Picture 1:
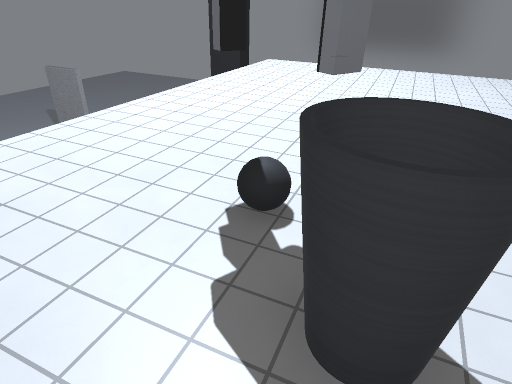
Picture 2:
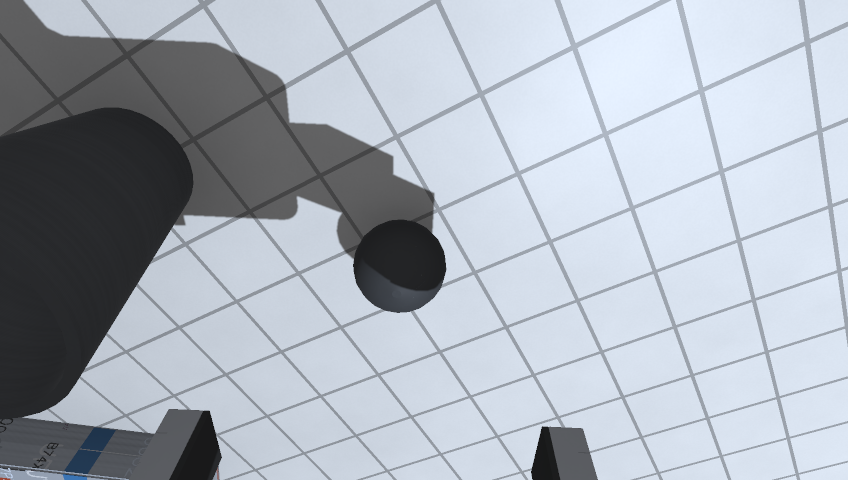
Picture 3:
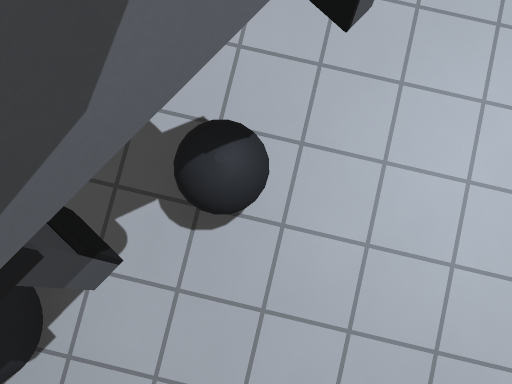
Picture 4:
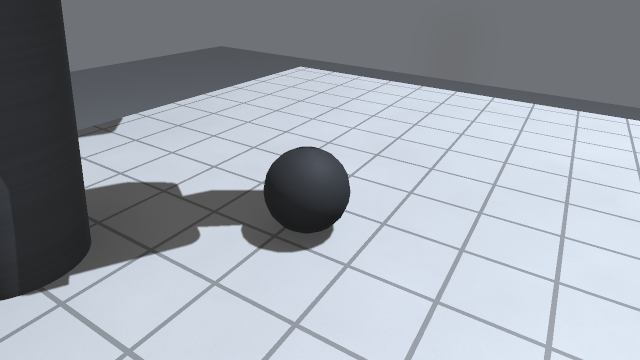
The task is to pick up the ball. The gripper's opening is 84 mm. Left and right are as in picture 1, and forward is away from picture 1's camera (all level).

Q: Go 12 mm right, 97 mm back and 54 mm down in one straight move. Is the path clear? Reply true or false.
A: false
